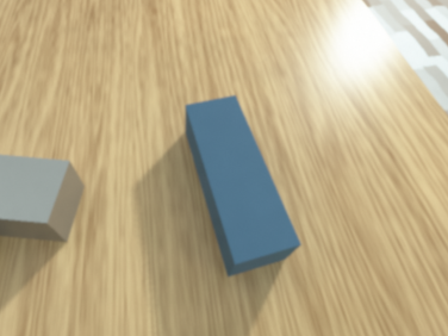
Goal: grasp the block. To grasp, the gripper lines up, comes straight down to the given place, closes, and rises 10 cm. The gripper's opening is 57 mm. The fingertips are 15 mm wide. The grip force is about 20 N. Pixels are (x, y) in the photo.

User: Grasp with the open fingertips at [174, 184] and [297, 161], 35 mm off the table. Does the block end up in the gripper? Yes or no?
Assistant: No
